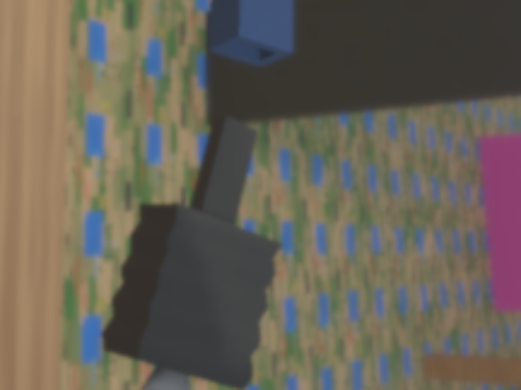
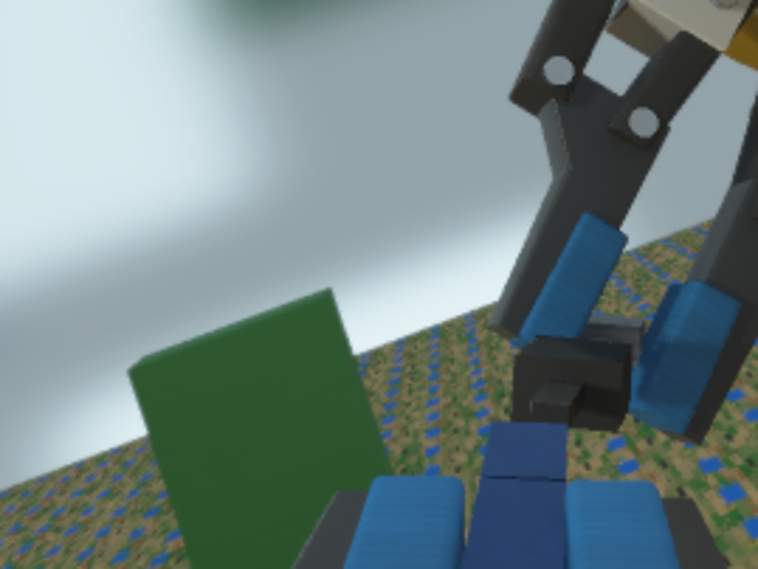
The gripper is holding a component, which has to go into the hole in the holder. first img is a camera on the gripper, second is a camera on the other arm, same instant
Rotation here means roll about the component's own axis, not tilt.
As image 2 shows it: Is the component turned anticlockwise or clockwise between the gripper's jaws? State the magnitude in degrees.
Anticlockwise, 29°
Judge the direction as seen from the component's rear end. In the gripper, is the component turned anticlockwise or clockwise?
Clockwise
